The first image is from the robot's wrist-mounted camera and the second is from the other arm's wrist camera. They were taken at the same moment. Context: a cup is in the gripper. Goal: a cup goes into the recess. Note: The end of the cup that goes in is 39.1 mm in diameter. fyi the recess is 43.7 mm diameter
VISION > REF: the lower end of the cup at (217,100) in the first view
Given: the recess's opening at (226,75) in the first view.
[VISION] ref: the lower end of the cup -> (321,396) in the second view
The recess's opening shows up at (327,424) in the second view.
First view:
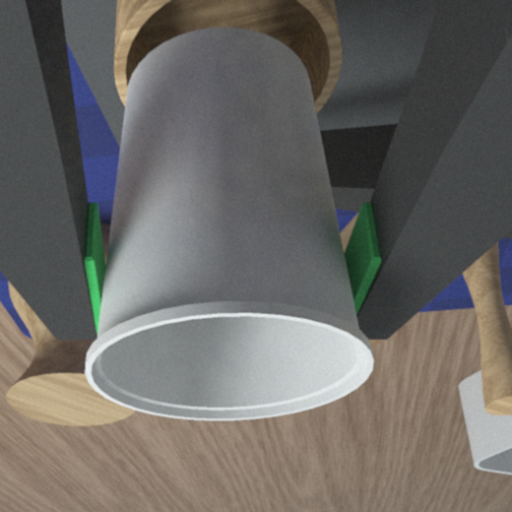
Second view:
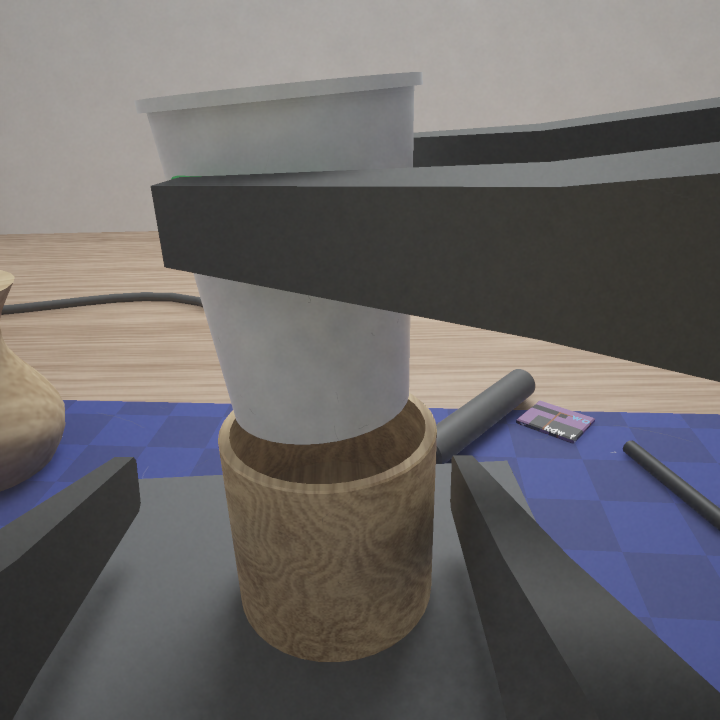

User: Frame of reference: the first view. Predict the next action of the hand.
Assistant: Tilt the cup's tail end 4° toward the camera, pivoting on its tip. Move the cup 2.2 mm right. Then guide it straight in.

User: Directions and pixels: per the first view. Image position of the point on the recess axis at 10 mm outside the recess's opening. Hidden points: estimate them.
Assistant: (228,109)

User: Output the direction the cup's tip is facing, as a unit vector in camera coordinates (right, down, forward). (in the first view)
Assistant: [0.00, -0.92, 0.40]

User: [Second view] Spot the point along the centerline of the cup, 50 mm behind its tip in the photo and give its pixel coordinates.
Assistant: (290,164)

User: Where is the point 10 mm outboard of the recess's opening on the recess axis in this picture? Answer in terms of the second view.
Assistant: (325,384)

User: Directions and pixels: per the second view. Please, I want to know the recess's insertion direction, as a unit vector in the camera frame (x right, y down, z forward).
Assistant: [0.03, 0.90, 0.43]

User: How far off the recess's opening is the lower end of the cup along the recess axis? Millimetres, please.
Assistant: 5.7 mm

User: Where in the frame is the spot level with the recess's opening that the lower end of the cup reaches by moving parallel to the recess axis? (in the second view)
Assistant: (323,418)

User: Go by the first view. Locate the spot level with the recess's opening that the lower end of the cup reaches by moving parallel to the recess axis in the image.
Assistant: (216,81)
